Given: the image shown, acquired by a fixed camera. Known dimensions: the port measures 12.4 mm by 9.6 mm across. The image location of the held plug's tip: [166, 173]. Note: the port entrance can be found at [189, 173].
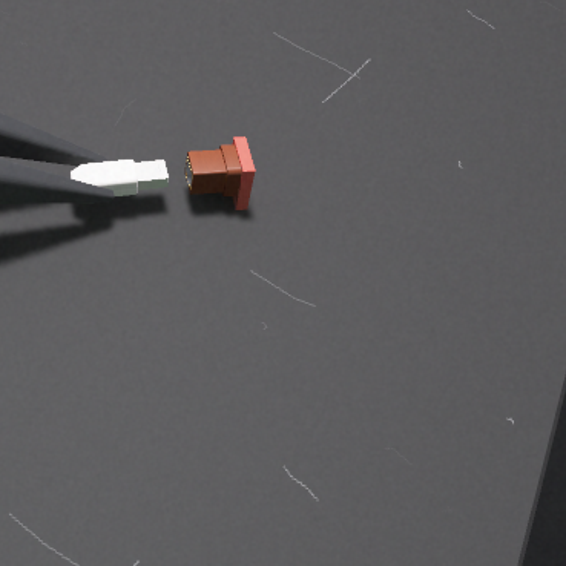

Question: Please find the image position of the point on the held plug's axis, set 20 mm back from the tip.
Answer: [124, 177]
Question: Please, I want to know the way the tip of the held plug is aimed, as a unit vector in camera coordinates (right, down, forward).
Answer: [0.99, -0.11, 0.09]
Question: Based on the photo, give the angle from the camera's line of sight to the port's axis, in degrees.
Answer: 79°
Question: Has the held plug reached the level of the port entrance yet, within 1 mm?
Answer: no
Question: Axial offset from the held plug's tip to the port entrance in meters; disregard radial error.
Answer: 0.0111 m
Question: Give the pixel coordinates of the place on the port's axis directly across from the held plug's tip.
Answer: [166, 174]
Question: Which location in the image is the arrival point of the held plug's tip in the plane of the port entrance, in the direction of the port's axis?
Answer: [189, 171]
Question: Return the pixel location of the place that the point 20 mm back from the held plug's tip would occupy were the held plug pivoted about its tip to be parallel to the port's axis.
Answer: [124, 176]
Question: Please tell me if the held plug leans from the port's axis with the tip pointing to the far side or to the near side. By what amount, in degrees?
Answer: near side, 1°
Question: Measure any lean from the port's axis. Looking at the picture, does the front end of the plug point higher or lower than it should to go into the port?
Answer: higher
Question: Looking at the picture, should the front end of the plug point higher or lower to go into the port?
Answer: lower
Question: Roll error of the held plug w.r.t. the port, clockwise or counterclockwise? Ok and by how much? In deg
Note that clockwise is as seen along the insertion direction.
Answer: Unclear from this view: probably between 16° clockwise and 14° counterclockwise. A closer look or another angle would help.
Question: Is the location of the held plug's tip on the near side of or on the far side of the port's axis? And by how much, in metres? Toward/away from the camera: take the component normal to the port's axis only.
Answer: Hard to tell from this view: somewhere between 0.0040 m to the near side and 0.0110 m to the far side. I'd look again from closer, or from another side.
